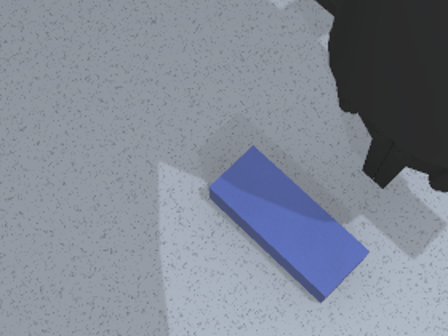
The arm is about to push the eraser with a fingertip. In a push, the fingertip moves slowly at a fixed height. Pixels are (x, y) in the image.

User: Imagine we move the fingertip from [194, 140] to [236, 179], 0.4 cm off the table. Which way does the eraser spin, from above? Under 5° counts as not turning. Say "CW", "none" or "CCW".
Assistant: none
